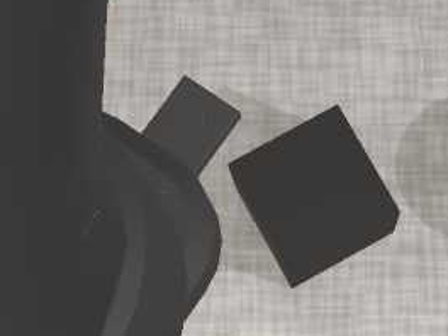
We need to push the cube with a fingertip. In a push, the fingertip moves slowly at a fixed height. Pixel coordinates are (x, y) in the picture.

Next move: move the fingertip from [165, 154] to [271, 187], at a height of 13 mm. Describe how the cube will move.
It slides along with almost no turn.
